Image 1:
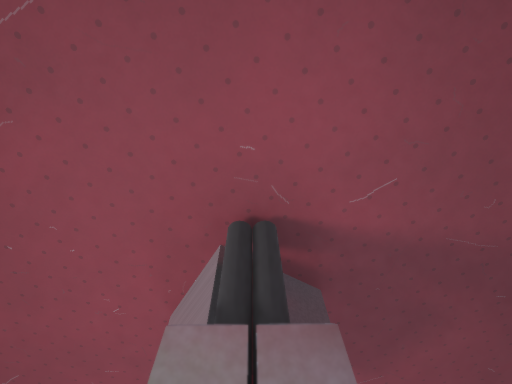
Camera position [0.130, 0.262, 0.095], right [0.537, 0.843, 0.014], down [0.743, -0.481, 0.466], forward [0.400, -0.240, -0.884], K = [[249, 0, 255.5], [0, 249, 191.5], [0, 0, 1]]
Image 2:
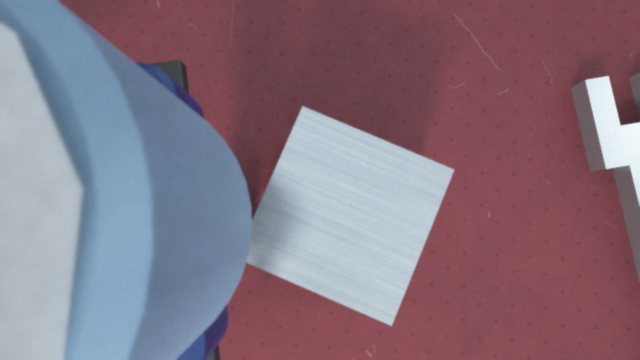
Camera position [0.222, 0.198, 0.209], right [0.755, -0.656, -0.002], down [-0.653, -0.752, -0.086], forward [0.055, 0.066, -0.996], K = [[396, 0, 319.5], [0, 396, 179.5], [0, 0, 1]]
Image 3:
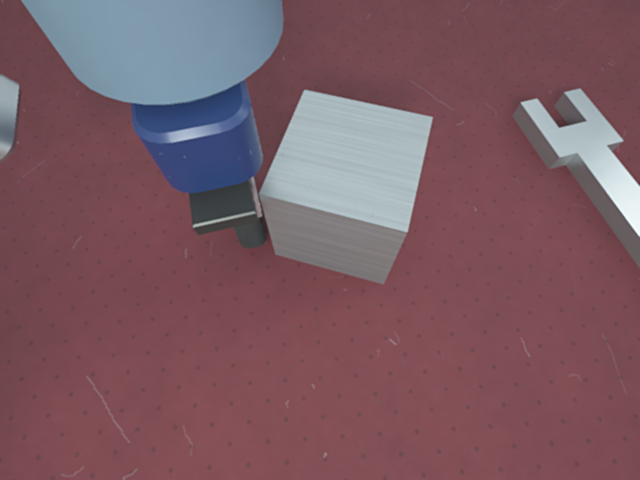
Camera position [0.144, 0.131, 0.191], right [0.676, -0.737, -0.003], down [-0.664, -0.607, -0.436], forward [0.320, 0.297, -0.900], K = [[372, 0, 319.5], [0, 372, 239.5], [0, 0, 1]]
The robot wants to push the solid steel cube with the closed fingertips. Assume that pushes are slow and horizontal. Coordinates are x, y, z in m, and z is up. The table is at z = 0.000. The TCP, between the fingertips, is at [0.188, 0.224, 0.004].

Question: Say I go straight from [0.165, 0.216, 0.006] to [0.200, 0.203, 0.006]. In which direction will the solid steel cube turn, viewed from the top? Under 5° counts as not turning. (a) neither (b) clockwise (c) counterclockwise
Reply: a
